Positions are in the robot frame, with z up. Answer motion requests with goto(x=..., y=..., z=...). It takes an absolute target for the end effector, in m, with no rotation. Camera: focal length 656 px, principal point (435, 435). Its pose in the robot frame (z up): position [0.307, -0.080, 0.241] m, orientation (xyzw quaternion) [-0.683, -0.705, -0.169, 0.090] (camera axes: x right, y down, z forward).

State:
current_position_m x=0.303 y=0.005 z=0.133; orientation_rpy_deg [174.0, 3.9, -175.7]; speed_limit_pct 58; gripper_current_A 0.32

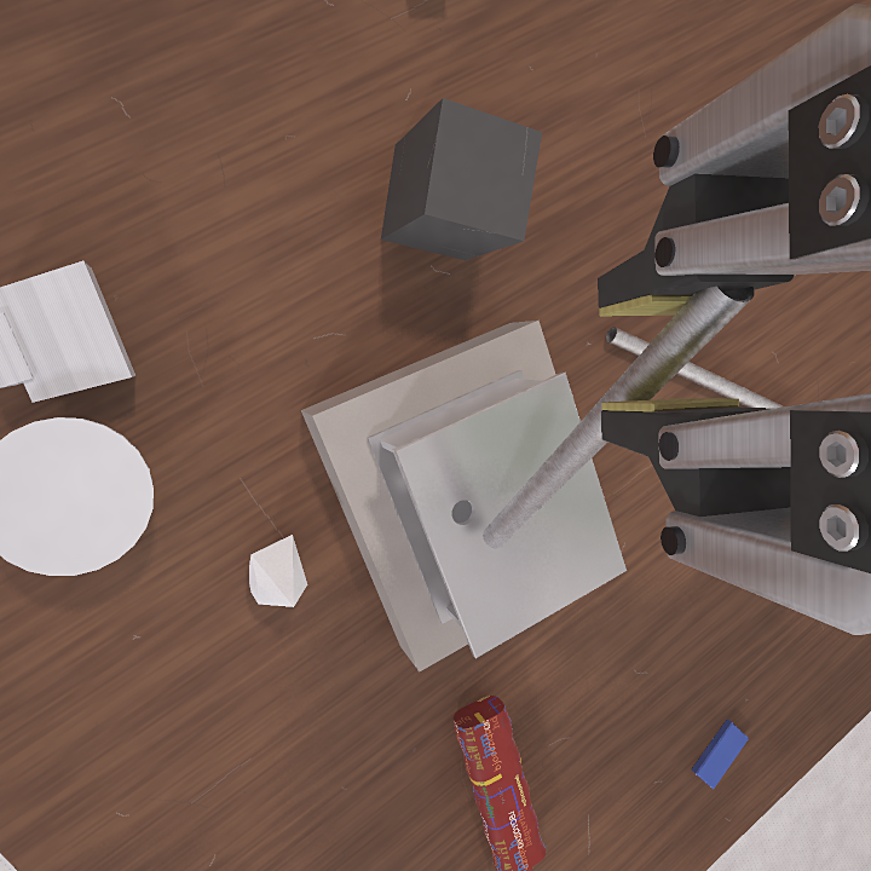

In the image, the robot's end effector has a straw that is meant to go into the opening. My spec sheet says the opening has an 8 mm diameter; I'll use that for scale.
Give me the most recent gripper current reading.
0.32 A
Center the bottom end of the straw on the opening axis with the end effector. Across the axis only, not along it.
goto(x=0.297, y=-0.002, z=0.133)
